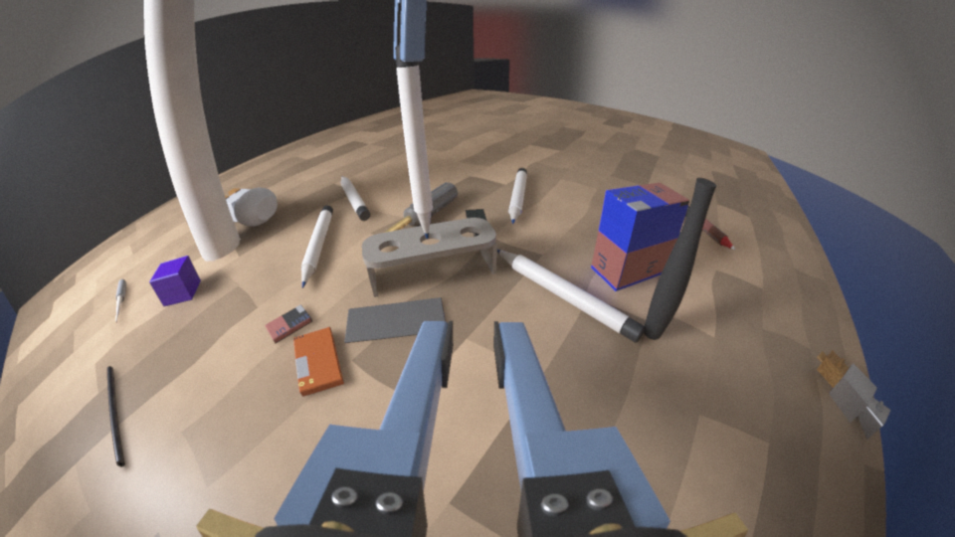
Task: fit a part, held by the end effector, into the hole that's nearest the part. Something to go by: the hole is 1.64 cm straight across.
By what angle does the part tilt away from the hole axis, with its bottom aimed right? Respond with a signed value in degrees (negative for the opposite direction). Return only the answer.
+1
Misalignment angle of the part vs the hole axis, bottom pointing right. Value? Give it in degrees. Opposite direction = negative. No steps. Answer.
+1
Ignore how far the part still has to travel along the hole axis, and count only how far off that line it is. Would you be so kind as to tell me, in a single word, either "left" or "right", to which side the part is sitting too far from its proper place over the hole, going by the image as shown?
left
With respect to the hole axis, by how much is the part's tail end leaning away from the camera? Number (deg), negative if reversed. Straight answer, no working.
-1
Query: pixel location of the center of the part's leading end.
(427, 238)
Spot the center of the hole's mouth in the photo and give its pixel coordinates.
(430, 238)
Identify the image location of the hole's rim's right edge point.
(441, 237)
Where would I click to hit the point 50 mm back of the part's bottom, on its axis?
(419, 177)
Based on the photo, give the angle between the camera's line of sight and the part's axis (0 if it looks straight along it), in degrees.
57°
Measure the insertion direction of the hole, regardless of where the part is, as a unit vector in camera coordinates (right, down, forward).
[0.01, 0.80, 0.60]
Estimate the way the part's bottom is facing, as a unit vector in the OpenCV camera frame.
[0.03, 0.78, 0.62]
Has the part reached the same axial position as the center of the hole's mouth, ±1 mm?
Yes
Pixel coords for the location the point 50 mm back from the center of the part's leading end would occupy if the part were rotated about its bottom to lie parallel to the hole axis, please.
(421, 176)
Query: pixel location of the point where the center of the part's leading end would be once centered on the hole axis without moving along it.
(430, 237)
